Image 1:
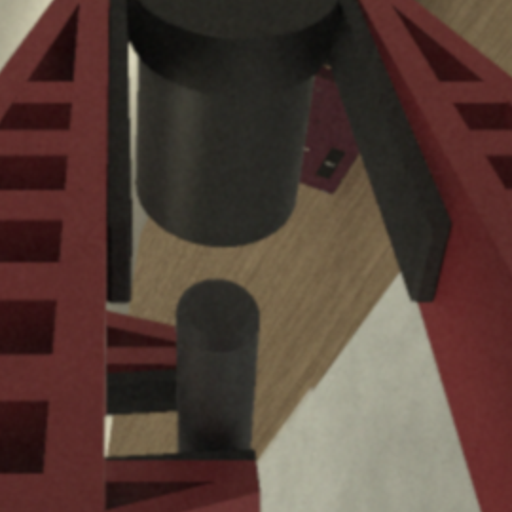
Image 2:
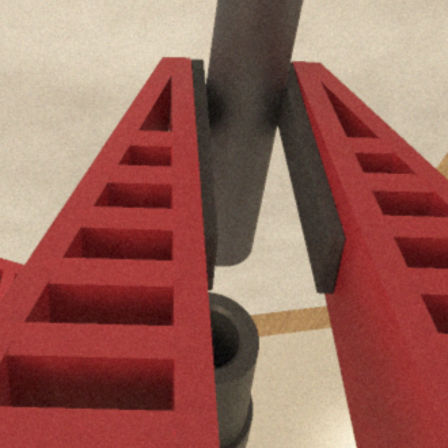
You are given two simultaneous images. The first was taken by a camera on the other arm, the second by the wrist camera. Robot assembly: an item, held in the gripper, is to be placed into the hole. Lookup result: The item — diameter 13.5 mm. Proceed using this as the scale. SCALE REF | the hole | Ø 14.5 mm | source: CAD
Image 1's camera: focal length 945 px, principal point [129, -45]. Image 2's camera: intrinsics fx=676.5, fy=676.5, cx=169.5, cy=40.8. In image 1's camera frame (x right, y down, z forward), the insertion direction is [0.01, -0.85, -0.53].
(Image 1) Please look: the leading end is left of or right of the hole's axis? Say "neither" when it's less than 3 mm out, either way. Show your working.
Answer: Leading end at [217, 307], hole at [215, 185]
Gap along the axis ≈ 27.3 mm
Pushed straight in, it lands at [229, 183]
Its miss has a component of 13.8 px right
Scale that way ≈ 6.99 px/mm
Offset = 13.8 / 6.99 = 2.0 mm
=> neither
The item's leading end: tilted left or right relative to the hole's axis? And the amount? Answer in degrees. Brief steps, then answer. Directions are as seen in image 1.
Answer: Leading end at [217, 307]
30 mm back along its center line: [215, 412]
If it were straight, that would be at [207, 419]
The difference has a component of 7.0 px right
At about 5.71 px/mm, that's 7.0 / 5.71 = 1.2 mm
Its rear end leans asin(1.2 / 30) = 2° that way, so its leading end points left
=> Left, 2°
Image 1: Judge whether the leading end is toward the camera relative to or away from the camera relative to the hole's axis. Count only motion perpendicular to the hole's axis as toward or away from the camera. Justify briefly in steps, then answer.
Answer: Image 1: leading end at [217, 307], hole at [215, 185]
Image 2: leading end at [218, 245], hole at [207, 335]
Let g be the gap along the axis, d the offset away from image 1's camera, and s the offset to the right in image 1
s ≈ 2.0 mm
In image 1 it looks 18.7 mm out along the axis: 0.71 g - 0.71 d + 0.01 s = 18.7
In image 2 it looks 0.1 mm across the axis (right is positive): 0.95 d - 0.3 s = 0.1
Solving: g = 27.0 mm, d = 0.7 mm
=> Away
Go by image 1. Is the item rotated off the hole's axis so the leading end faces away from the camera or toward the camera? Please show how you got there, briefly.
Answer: Leading end at [217, 307]
30 mm back along its center line: [215, 412]
If it were straight, that would be at [207, 419]
The difference has a component of 8.3 px away from the camera
At about 5.29 px/mm, that's 8.3 / 5.29 = 1.6 mm
Its rear end leans asin(1.6 / 30) = 3° that way, so its leading end points toward the camera
=> Toward
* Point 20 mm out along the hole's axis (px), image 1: [207, 279]
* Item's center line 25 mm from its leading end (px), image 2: [234, 149]
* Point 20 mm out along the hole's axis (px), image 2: [213, 277]
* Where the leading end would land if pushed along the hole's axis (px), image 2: [208, 327]
